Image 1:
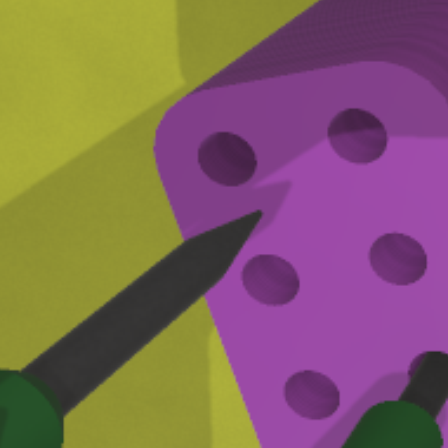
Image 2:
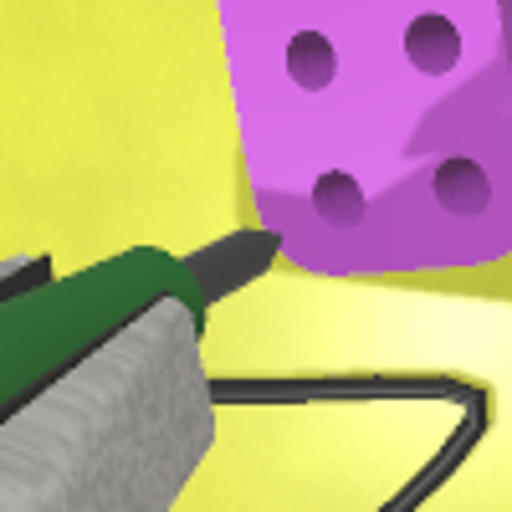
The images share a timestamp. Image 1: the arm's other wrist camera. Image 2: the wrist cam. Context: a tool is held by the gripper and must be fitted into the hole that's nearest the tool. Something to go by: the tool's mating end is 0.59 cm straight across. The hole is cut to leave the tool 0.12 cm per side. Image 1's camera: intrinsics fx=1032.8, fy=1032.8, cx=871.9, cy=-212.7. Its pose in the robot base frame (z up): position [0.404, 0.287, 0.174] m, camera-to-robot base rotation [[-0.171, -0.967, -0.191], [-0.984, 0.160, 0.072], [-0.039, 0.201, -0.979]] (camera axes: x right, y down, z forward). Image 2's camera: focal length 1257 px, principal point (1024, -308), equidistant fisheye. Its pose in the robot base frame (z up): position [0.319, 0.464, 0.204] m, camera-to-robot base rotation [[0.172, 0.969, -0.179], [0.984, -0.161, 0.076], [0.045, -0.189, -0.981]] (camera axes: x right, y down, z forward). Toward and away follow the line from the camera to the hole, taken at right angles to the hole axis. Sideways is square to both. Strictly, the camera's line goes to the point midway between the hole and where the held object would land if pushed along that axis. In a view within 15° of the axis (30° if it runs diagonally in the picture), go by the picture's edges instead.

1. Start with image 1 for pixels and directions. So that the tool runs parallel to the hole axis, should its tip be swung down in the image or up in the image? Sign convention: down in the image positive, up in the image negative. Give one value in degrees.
-4
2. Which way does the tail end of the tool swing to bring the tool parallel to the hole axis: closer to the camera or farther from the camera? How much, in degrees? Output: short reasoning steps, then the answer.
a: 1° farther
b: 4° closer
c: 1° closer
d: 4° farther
If it were straight, the tool would be seen about 45° from end-on
It's seen about 49° from end-on
Its tail end leans 49 - 45 = 4° farther from the camera, so its tip points closer to the camera
=> b
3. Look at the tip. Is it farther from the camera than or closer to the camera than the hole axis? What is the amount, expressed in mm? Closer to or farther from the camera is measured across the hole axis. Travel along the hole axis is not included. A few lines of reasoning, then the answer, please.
Image 1: tip at (259, 213), hole at (357, 136)
Image 2: tip at (280, 236), hole at (338, 199)
Let g be the gap along the axis, d the offset away from image 1's camera, and s the offset downward in image 1
s ≈ -1.8 mm
In image 1 it looks 12.5 mm out along the axis: 0.65 g + 0.76 d + 0.01 s = 12.5
In image 2 it looks 8.9 mm out along the axis: 0.51 g - 0.81 d + 0.28 s = 8.9
Solving: g = 18.9 mm, d = 0.3 mm
=> Farther, 0.3 mm
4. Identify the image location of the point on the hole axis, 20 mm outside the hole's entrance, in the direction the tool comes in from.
(267, 227)
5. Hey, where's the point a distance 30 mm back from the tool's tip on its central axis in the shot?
(19, 412)
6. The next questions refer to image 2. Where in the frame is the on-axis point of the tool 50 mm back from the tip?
(59, 353)
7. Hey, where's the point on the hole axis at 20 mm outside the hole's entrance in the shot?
(264, 228)
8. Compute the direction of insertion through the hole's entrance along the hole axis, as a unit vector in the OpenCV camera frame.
[-0.05, 0.19, 0.98]
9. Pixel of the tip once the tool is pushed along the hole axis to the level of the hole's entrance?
(348, 208)
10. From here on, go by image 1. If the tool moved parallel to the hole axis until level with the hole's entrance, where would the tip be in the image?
(345, 129)
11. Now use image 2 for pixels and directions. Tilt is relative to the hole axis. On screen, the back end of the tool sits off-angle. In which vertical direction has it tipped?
Down
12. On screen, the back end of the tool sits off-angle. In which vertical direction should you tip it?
Up
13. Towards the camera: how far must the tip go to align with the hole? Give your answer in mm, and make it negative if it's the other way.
-1.0
